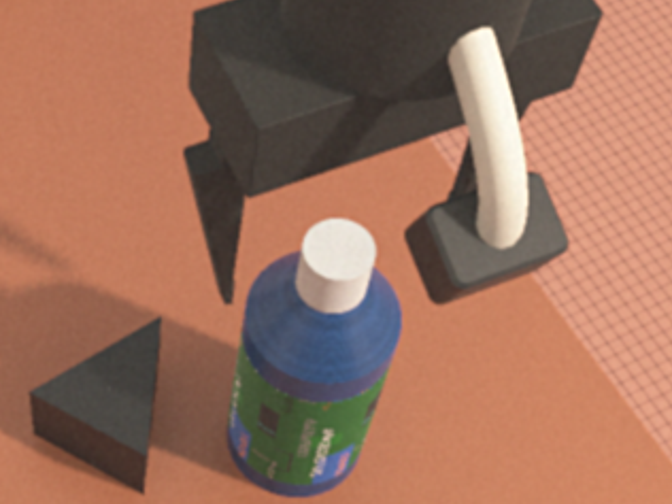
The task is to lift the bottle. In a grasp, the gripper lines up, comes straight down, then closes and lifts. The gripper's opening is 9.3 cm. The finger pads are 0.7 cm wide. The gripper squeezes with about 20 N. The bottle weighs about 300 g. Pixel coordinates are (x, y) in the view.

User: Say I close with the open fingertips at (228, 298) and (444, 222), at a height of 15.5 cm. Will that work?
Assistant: Yes
